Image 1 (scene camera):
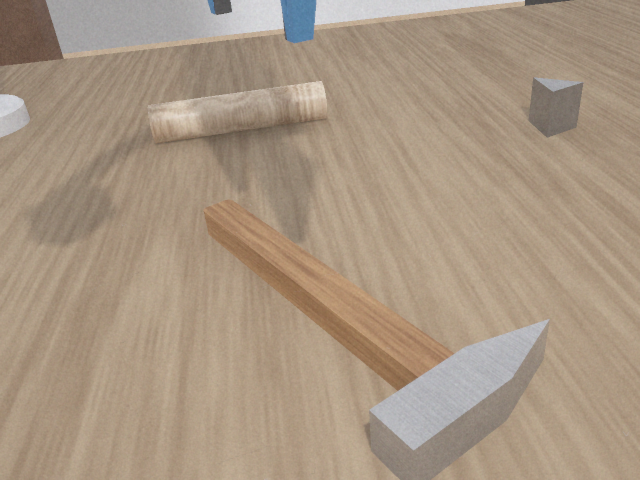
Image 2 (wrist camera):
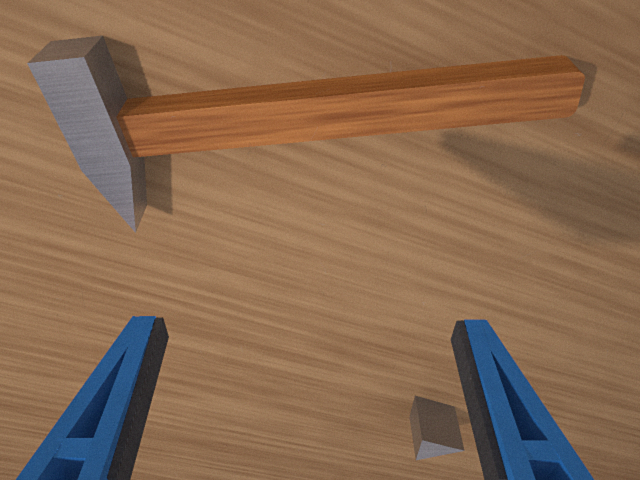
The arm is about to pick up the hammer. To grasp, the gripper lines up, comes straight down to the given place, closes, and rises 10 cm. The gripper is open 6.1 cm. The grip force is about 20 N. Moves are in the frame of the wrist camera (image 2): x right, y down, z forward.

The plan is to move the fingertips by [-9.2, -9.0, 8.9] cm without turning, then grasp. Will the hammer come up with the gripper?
Yes
